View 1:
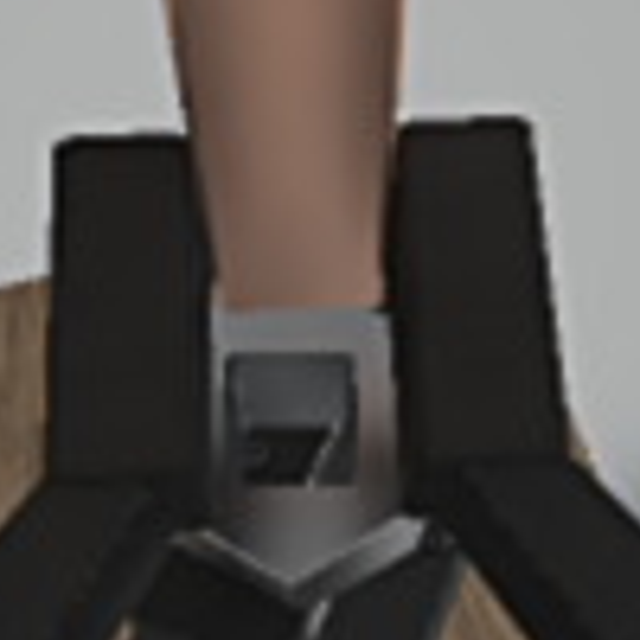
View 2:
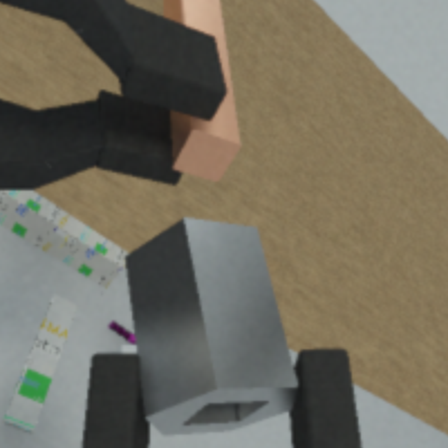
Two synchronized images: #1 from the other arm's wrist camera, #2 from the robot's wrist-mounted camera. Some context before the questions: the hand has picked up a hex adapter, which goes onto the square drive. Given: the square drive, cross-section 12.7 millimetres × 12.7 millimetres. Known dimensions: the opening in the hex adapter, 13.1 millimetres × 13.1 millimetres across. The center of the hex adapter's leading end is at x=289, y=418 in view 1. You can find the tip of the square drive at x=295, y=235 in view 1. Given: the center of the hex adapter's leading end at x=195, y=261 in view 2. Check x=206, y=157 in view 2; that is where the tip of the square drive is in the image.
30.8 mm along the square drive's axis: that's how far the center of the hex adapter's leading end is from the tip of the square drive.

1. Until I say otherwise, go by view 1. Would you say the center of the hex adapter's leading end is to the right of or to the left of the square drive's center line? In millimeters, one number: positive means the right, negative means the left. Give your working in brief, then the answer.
Leading end at x=289, y=418, square drive at x=295, y=235
Gap along the axis ≈ 30.8 mm
Pushed straight on, it lands at x=279, y=290
Its miss has a component of 19.3 px to the left
Scale that way ≈ 12.91 px/mm
Offset = 19.3 / 12.91 = 1.5 mm
Answer: -1.5

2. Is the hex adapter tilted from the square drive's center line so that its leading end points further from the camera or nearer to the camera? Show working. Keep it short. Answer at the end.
Leading end at x=289, y=418
30 mm back along its center line: x=297, y=474
If it were straight, that would be at x=295, y=501
The difference has a component of 25.9 px further from the camera
At about 8.47 px/mm, that's 25.9 / 8.47 = 3.1 mm
Its tail end leans asin(3.1 / 30) = 6° that way, so its leading end points nearer to the camera
Answer: Nearer

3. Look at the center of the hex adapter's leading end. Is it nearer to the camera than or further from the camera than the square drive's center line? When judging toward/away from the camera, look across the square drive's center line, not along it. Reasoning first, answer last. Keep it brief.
View 1: leading end at x=289, y=418, square drive at x=295, y=235
View 2: leading end at x=195, y=261, square drive at x=206, y=157
Let g be the gap along the axis, d the offset away from view 1's camera, and s the offset to the right in view 1
s ≈ -1.5 mm
In view 1 it looks 17.6 mm out along the axis: 0.44 g - 0.9 d - 0.01 s = 17.6
In view 2 it looks 20.3 mm out along the axis: 0.69 g + 0.38 d - 0.62 s = 20.3
Solving: g = 30.6 mm, d = -4.6 mm
Answer: Nearer

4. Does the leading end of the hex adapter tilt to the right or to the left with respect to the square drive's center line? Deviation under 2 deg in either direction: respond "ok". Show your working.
Leading end at x=289, y=418
30 mm back along its center line: x=297, y=474
If it were straight, that would be at x=295, y=501
The difference has a component of 3.3 px to the right
At about 8.59 px/mm, that's 3.3 / 8.59 = 0.4 mm
Its tail end leans asin(0.4 / 30) = 1° that way, so its leading end points to the left
Answer: ok
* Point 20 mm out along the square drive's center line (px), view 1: x=300, y=331
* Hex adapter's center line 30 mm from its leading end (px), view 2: x=220, y=393
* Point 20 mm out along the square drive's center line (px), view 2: x=213, y=222
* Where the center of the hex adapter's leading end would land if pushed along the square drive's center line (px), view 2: x=186, y=156
